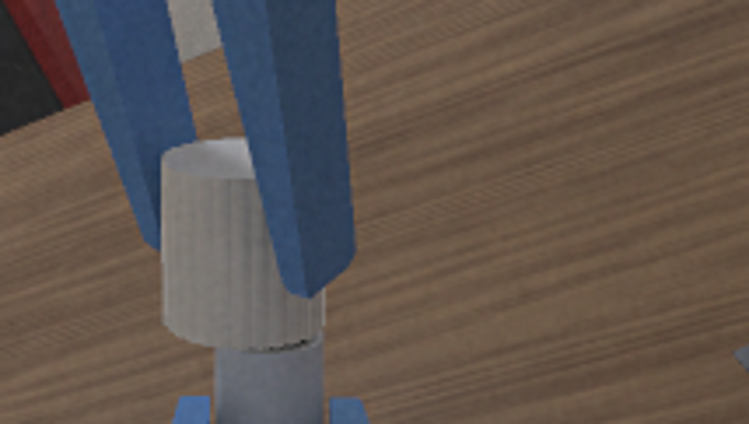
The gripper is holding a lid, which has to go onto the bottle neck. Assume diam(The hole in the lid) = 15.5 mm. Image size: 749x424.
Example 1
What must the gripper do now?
Shift the lid 3 mm right and 1 mm to the near side. Then slide it straight on.
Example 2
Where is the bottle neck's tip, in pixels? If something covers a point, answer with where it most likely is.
(269, 331)
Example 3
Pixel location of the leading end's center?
(243, 318)
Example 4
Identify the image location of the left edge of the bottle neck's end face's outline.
(214, 330)
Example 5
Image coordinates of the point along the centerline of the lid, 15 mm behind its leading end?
(243, 201)
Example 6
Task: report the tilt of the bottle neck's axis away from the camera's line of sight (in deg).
69°
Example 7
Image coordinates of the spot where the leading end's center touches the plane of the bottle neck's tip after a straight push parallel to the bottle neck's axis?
(243, 327)
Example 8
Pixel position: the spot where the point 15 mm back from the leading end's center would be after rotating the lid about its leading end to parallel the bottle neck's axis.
(243, 201)
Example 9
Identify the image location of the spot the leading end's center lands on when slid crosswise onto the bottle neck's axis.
(269, 322)
